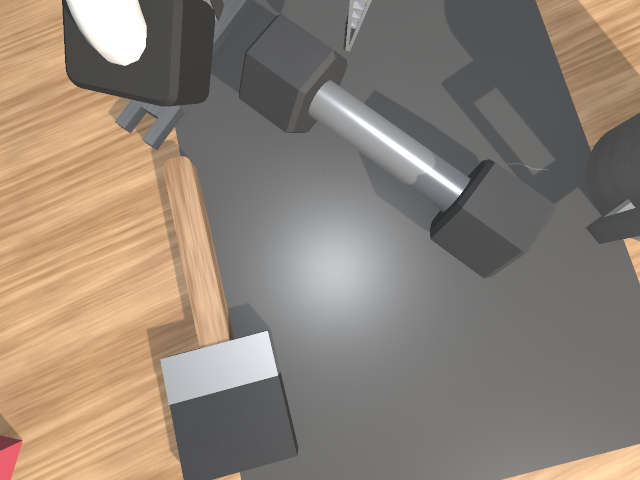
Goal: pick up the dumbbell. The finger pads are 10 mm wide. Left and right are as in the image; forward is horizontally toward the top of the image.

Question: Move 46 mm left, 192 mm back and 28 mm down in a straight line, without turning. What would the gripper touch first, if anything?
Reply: The dumbbell
